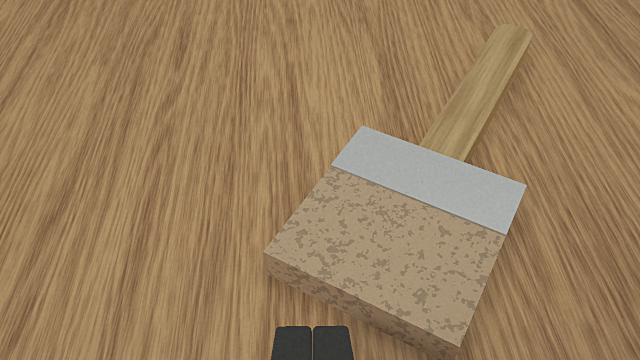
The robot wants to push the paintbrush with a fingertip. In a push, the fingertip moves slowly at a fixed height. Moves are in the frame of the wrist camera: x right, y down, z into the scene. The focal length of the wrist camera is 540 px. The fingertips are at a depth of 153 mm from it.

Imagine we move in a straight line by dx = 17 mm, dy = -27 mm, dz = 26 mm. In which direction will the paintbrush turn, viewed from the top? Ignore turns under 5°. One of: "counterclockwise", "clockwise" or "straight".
straight

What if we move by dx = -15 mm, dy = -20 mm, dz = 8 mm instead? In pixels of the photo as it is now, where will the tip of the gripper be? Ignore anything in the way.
[262, 277]

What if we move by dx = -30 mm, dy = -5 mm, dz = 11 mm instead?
[214, 324]
